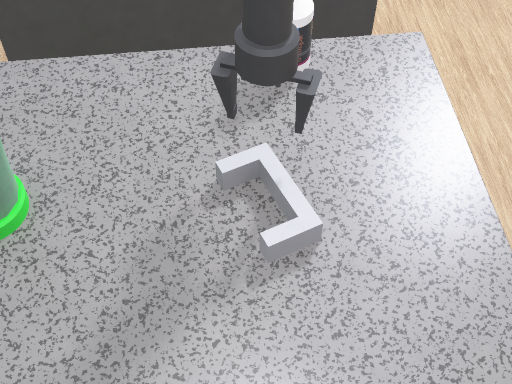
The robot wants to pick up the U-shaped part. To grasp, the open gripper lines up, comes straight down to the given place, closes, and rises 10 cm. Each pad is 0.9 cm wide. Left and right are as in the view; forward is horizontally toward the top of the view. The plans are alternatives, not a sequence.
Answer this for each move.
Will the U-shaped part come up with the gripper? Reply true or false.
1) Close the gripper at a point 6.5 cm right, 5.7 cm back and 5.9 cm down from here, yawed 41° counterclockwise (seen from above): false
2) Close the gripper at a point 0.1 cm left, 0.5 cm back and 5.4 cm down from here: false
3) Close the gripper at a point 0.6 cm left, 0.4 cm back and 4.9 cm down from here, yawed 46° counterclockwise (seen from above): false
